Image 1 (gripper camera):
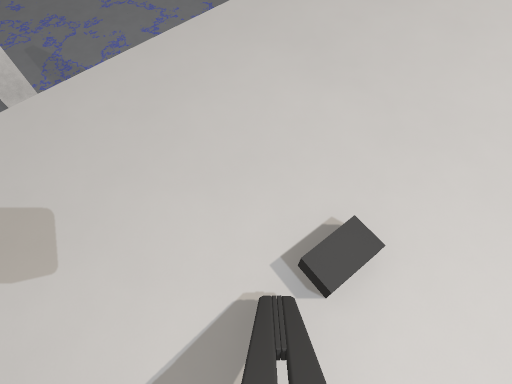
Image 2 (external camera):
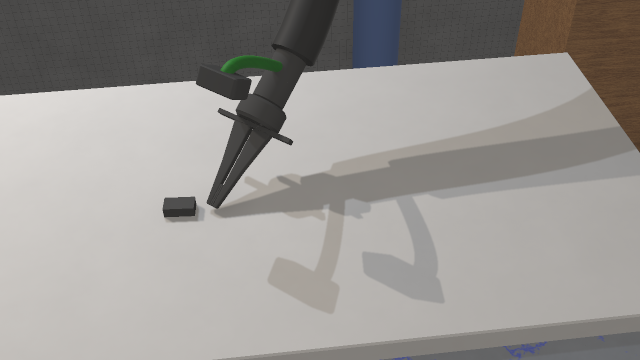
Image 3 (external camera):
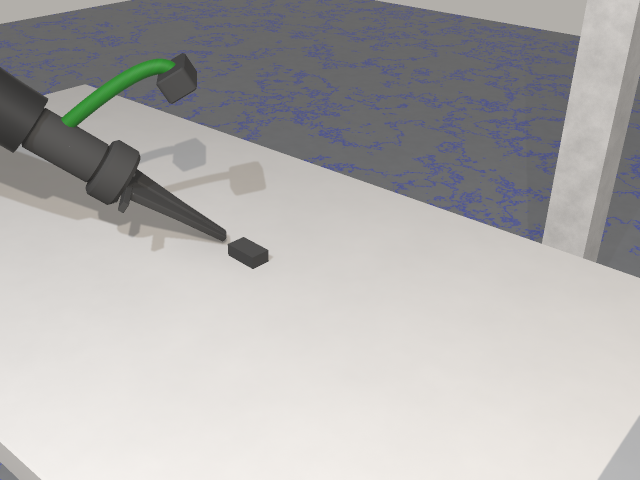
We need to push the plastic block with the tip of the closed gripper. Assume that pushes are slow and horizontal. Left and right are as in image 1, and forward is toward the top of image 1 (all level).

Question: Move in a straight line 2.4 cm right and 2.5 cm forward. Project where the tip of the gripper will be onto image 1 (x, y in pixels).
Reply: (321, 249)

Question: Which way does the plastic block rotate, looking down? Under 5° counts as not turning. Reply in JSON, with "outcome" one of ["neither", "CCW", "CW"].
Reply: {"outcome": "CW"}

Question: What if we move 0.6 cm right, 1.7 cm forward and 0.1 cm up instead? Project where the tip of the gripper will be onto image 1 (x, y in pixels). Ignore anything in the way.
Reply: (287, 264)

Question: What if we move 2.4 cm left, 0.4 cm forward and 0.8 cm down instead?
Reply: (227, 295)

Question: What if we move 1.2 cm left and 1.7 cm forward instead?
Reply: (251, 263)

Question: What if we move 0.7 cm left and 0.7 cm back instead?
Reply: (262, 316)
